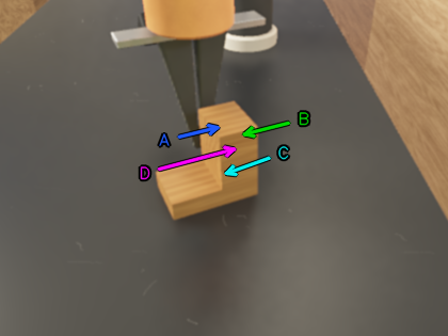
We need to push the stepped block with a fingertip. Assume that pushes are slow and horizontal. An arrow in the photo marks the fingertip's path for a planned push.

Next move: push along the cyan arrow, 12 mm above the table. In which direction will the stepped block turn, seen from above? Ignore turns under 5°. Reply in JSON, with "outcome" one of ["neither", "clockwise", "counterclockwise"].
{"outcome": "neither"}
